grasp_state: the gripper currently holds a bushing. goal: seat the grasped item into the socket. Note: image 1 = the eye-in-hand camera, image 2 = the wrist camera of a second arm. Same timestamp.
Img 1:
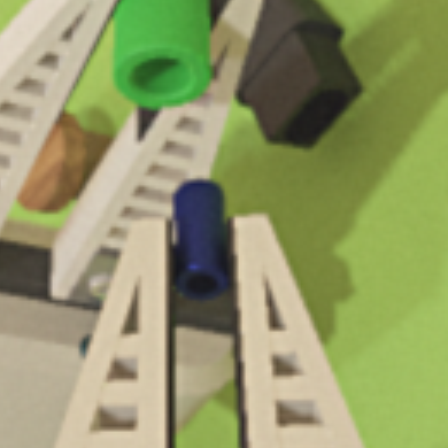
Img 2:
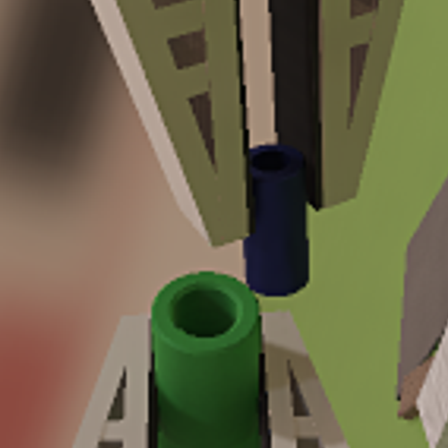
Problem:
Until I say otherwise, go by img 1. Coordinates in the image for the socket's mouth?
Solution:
[162, 79]
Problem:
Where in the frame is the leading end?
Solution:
[198, 196]
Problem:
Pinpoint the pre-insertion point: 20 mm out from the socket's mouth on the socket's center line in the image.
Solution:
[162, 210]
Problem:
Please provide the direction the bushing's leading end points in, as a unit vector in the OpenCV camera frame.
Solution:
[-0.01, -0.67, 0.74]
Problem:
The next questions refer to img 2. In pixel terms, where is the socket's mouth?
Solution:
[205, 309]
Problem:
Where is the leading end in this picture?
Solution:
[277, 276]
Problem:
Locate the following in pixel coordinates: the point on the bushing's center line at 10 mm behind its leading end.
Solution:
[272, 197]
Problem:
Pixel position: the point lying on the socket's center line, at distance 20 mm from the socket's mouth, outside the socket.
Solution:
[201, 181]
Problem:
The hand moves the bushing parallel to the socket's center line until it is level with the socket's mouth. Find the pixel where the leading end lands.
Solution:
[274, 350]
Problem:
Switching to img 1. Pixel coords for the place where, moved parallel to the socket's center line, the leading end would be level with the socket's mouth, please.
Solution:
[196, 120]
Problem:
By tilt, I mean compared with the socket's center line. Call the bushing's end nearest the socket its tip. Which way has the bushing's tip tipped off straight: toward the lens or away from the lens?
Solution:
Away from the lens, by 9.0°.
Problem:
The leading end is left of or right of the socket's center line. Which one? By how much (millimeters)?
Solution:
right, 4 mm
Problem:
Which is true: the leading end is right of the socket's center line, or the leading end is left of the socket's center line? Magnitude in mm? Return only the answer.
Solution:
right, 4 mm
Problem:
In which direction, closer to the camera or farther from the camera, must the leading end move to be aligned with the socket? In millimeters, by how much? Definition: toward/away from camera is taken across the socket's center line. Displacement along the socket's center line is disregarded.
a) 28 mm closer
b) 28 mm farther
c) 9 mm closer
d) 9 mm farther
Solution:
c
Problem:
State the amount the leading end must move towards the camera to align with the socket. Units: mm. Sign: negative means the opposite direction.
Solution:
9
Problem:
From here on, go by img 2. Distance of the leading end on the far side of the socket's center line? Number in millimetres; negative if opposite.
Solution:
-6
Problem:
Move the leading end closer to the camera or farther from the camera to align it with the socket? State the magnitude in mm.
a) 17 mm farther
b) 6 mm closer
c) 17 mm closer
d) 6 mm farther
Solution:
d
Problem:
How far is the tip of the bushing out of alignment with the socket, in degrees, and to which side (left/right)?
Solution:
4.1 degrees, right
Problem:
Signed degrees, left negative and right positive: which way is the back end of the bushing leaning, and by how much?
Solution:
-4.1°
